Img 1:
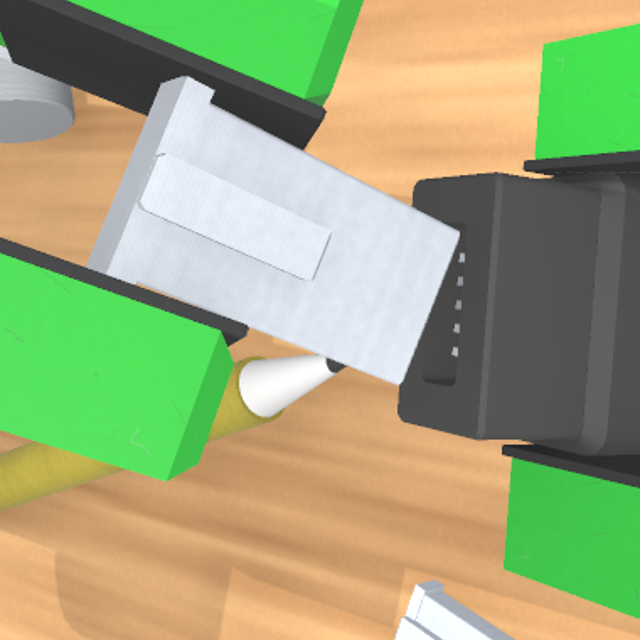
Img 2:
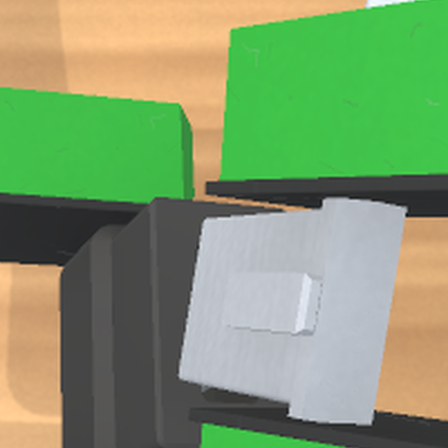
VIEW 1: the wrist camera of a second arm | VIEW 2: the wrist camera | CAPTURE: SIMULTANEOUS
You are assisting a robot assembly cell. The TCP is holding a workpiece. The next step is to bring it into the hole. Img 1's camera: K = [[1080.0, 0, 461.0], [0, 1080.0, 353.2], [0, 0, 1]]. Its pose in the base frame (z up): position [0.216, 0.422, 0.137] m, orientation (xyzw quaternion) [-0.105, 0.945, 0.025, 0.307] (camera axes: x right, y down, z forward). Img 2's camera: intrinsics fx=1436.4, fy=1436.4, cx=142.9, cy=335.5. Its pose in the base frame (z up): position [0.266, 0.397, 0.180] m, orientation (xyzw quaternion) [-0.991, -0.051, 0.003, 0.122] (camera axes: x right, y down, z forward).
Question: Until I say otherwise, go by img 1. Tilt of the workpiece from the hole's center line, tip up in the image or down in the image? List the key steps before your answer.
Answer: Tip at (418, 305)
20 mm back along its center line: (194, 204)
If it were straight, that would be at (175, 288)
The difference has a component of 85.5 px up in the image
At about 14.51 px/mm, that's 85.5 / 14.51 = 5.9 mm
Its rear end leans asin(5.9 / 20) = 17° that way, so its tip points down in the image
Answer: Down
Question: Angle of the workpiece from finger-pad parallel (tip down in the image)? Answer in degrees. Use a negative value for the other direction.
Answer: 0
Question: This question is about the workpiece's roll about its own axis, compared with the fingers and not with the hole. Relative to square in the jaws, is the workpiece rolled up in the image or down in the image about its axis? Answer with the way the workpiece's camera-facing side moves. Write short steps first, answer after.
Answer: Across its tip, its midline runs from (388, 381) to (448, 230)
Square in the fingers, that would run from (392, 382) to (444, 230)
So it's rolled about 6° down in the image
Answer: Down
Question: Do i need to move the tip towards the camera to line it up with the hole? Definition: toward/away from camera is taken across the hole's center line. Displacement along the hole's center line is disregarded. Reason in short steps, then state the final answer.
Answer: Img 1: tip at (418, 305), hole at (443, 303)
Img 2: tip at (215, 302), hole at (228, 322)
Let g be the gap along the axis, d the offset away from img 1's camera, and s the offset downward in img 1
s ≈ 0.3 mm
In img 1 it looks 2.0 mm out along the axis: 0.83 g + 0.56 d = 2.0
In img 2 it looks -1.9 mm across the axis (down is positive): 0.56 d - 0.83 s = -1.9
Solving: g = 4.4 mm, d = -2.9 mm
Answer: No
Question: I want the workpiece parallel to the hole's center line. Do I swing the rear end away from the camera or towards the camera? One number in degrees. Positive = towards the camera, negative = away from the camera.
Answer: 0
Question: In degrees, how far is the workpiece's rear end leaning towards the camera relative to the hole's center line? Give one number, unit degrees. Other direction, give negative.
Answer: 0
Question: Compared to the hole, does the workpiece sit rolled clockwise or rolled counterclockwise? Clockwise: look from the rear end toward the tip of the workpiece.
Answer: Clockwise
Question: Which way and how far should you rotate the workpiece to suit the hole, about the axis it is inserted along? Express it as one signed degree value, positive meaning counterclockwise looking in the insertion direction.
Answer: +6°
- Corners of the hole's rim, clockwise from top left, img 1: (432, 222), (467, 221), (455, 387), (421, 381)
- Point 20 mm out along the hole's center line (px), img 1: (219, 287)
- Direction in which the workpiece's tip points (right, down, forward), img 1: [0.75, 0.33, 0.57]
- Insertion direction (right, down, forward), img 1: [0.82, 0.03, 0.58]
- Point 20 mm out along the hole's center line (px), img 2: (336, 250)
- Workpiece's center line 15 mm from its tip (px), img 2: (293, 308)
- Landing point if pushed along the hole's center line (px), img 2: (196, 316)
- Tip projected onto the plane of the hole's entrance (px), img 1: (462, 309)
